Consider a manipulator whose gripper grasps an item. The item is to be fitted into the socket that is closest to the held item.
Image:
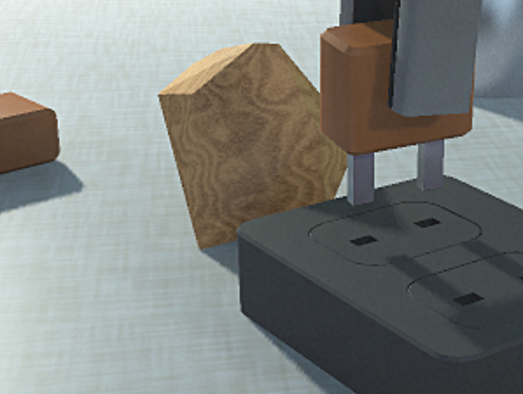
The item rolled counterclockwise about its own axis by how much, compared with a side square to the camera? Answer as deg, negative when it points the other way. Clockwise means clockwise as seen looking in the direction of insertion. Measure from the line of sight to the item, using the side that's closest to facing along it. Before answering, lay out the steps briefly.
Across its tip, its midline runs from [349, 204] to [439, 185]
Square to the camera, that would run from [344, 193] to [445, 196]
So it's rolled about 28° counterclockwise
Final answer: 28
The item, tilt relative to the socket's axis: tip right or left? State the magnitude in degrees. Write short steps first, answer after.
Tip at [395, 195]
20 mm back along its center line: [397, 129]
If it were straight, that would be at [395, 127]
The difference has a component of 1.9 px right
At about 3.63 px/mm, that's 1.9 / 3.63 = 0.5 mm
Its rear end leans asin(0.5 / 20) = 1° that way, so its tip points left
Final answer: left, 1°
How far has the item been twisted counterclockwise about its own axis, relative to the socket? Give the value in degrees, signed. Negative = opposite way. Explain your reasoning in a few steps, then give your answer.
Across its tip, its midline runs from [349, 204] to [439, 185]
Matched to the socket, that would run from [353, 206] to [435, 183]
So it's rolled about 8° clockwise
Final answer: -8
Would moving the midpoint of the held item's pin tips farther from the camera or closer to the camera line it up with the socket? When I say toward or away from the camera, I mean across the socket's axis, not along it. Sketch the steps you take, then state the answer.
Tip at [395, 195], socket at [396, 231]
Gap along the axis ≈ 9.5 mm
Pushed straight in, it lands at [395, 226]
Its miss has a component of 5.6 px farther from the camera
Scale that way ≈ 1.36 px/mm
Offset = 5.6 / 1.36 = 4.1 mm
Final answer: closer
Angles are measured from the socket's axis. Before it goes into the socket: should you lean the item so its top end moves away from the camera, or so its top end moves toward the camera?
away
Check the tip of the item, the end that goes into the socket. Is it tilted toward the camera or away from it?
Away from it
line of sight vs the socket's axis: 67°
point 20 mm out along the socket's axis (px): [395, 164]
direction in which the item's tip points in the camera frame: [-0.07, 0.90, 0.43]
